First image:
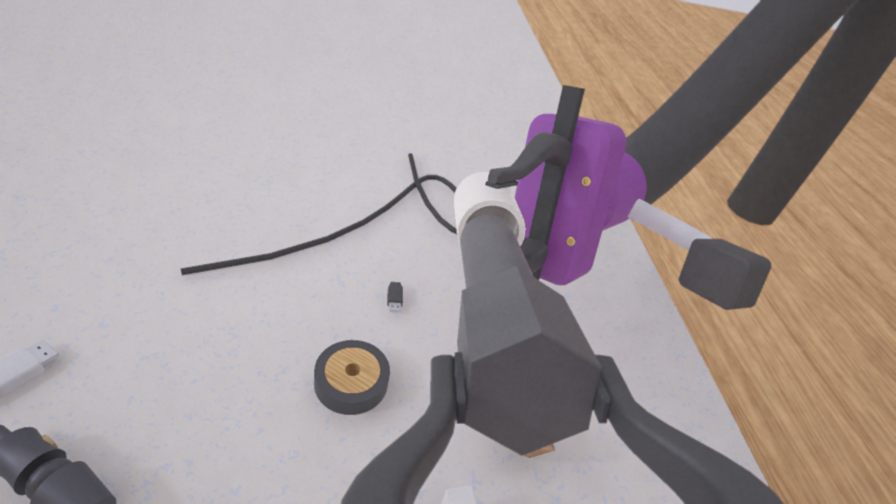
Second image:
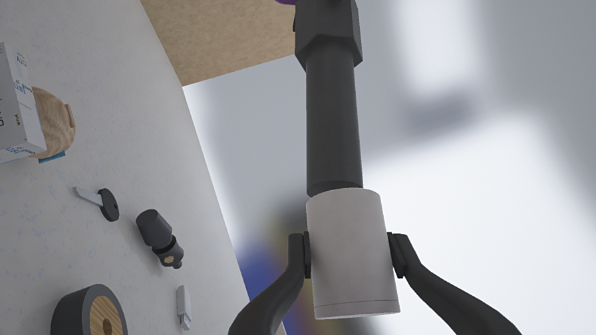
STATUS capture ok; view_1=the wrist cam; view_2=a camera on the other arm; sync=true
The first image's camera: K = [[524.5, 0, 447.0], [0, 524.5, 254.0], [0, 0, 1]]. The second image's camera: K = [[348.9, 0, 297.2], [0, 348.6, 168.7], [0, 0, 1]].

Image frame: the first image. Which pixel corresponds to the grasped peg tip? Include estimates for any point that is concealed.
(487, 240)
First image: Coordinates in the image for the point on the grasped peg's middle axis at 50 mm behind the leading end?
(500, 288)
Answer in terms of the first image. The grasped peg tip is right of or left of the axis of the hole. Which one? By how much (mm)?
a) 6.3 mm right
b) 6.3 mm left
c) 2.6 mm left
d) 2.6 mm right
c
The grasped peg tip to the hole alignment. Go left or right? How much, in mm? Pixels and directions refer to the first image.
right, 2.6 mm
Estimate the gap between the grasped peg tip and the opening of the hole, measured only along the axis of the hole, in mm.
5.0 mm
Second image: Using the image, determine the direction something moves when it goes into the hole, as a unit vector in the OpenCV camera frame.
[0.07, 0.90, -0.42]
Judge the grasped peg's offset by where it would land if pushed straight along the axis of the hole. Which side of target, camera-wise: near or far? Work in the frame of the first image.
Far.
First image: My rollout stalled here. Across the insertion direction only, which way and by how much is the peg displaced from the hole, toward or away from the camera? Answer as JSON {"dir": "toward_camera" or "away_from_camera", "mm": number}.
{"dir": "away_from_camera", "mm": 1.5}
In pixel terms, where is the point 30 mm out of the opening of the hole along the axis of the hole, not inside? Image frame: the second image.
(334, 137)
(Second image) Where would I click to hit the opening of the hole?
(342, 201)
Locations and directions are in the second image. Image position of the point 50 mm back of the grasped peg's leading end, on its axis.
(330, 94)
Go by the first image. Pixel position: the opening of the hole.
(491, 231)
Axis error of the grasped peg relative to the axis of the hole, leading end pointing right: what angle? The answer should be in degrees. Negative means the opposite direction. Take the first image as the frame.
-1
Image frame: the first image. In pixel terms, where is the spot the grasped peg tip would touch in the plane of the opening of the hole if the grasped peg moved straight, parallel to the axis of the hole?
(486, 236)
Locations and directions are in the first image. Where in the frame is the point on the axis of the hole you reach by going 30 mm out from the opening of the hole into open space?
(498, 261)
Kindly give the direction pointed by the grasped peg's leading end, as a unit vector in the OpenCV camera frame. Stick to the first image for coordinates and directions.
[-0.02, -0.35, 0.94]
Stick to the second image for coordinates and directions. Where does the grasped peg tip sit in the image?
(334, 191)
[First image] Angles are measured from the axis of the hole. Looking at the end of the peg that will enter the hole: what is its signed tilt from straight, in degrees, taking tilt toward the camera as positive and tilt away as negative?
-4°
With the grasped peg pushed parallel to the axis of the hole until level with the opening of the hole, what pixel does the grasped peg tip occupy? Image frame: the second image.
(336, 203)
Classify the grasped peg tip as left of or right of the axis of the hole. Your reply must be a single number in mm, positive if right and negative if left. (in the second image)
-2.7
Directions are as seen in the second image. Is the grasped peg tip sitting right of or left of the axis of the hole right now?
left
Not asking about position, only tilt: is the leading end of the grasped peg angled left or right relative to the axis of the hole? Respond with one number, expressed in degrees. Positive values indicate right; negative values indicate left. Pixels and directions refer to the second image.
-4
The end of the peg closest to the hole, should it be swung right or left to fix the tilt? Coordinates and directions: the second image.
It should be swung right.
